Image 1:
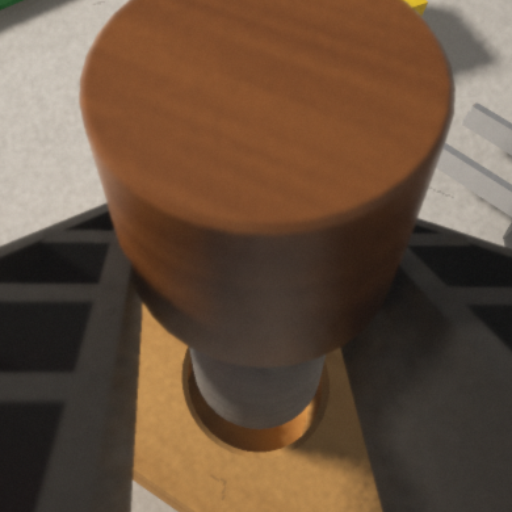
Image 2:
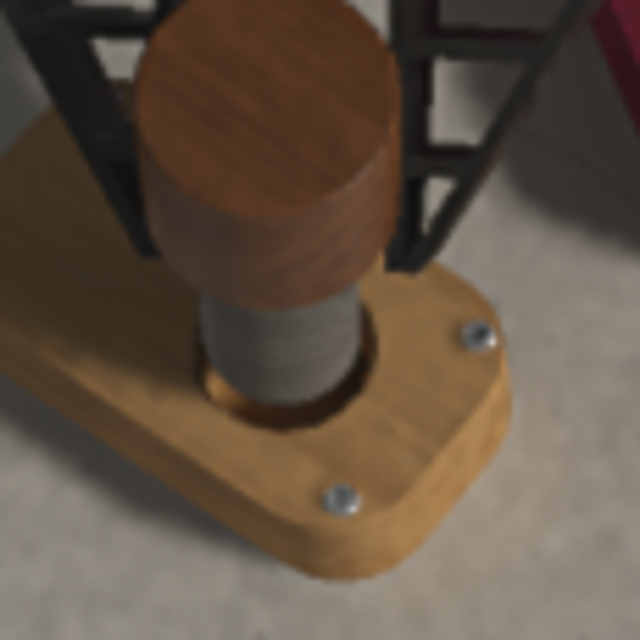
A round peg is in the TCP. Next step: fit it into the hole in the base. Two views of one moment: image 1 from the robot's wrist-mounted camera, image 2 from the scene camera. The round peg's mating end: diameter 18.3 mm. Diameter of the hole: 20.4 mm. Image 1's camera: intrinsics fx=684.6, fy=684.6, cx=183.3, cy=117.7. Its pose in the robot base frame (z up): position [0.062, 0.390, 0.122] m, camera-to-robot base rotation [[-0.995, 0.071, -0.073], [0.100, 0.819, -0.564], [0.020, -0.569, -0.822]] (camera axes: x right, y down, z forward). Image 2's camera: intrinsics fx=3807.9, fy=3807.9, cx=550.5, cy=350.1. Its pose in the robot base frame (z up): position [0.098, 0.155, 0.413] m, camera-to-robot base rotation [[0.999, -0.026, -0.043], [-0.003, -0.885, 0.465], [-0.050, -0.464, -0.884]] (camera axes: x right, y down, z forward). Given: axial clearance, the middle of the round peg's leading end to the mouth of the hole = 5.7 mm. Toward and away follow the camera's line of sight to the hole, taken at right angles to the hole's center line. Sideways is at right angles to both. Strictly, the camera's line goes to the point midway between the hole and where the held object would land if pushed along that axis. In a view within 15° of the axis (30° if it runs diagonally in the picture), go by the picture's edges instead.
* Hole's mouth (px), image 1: (255, 377)
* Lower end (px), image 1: (256, 362)
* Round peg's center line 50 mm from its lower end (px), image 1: (260, 162)
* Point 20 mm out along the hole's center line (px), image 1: (272, 336)
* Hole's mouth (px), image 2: (284, 349)
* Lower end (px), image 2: (281, 332)
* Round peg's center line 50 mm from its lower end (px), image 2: (269, 145)
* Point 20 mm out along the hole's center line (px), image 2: (265, 268)
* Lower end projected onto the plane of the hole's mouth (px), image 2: (287, 354)
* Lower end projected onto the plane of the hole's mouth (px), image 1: (252, 372)

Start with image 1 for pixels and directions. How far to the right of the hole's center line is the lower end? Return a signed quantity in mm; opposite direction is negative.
-0.6

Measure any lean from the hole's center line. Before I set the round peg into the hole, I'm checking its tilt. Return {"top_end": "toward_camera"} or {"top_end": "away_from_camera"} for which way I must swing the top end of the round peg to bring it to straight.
{"top_end": "toward_camera"}

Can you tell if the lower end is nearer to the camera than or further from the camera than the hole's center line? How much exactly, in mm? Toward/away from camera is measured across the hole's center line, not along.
Further, 0.4 mm

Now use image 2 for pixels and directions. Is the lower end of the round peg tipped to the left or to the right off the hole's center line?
Left

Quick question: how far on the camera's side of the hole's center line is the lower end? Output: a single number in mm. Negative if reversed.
0.8
